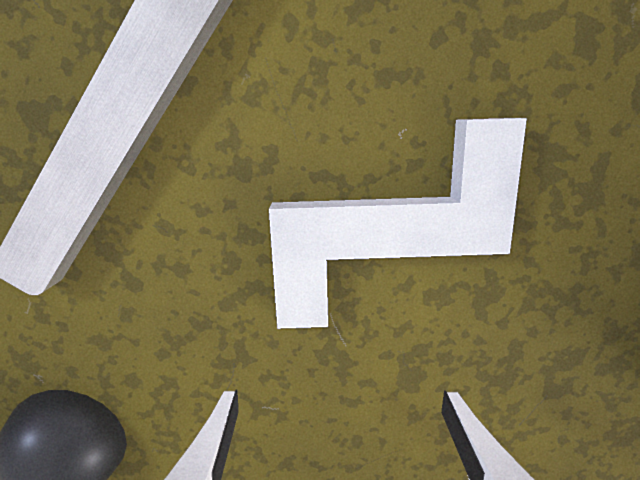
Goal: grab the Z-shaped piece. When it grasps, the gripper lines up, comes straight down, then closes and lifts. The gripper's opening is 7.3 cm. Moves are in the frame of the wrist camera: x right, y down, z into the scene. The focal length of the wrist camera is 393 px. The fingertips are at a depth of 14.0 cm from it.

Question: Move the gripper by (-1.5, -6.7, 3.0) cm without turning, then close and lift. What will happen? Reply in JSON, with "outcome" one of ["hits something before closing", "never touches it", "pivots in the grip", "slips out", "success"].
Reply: {"outcome": "hits something before closing"}

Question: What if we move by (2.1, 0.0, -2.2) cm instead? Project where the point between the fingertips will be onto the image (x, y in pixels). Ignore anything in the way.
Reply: (413, 430)

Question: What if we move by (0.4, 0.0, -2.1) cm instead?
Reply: (358, 428)

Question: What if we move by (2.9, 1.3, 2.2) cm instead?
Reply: (407, 410)
